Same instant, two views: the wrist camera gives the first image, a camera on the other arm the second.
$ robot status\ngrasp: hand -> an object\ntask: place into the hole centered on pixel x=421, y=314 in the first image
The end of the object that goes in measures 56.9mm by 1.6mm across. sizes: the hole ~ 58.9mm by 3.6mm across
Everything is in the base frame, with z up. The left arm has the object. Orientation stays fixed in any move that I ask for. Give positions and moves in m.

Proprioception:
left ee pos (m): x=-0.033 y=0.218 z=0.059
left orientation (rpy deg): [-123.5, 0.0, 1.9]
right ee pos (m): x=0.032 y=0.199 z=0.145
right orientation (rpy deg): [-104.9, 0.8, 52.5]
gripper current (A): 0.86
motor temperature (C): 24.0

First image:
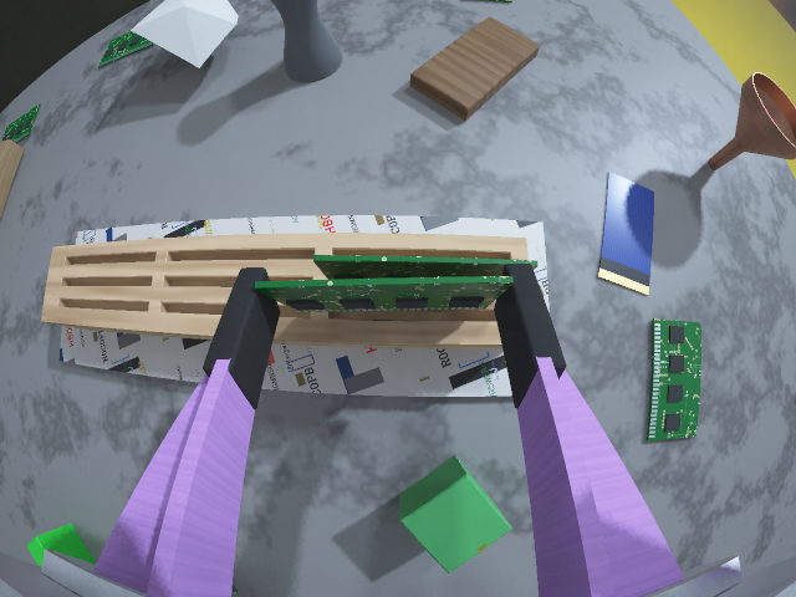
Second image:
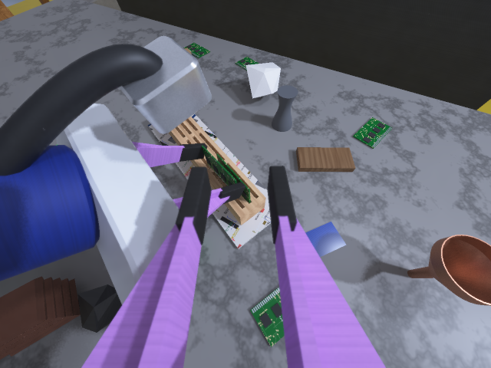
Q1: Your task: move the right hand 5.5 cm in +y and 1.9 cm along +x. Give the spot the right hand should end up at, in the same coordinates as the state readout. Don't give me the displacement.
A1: x=0.051 y=0.254 z=0.145
